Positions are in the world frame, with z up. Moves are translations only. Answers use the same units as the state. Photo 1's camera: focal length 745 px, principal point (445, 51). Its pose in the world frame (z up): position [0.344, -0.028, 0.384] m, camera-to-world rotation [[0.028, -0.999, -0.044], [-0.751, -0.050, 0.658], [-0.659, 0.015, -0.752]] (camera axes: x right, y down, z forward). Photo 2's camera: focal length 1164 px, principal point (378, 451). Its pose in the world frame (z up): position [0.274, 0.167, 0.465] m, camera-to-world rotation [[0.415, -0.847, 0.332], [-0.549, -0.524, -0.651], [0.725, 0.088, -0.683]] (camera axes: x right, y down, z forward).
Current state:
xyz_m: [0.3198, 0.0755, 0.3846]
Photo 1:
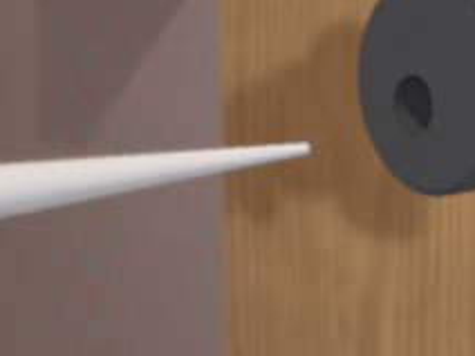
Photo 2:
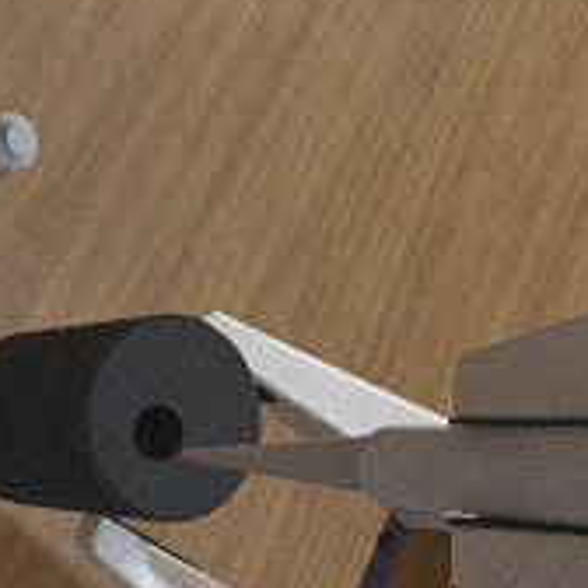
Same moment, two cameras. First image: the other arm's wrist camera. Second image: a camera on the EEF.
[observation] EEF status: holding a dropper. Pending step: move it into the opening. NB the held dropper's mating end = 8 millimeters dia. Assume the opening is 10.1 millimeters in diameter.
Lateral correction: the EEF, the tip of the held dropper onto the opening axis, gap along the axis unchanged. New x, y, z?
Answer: [0.3257, 0.0725, 0.3849]
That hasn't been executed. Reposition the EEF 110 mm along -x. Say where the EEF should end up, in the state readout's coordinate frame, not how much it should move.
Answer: [0.2098, 0.0755, 0.3846]
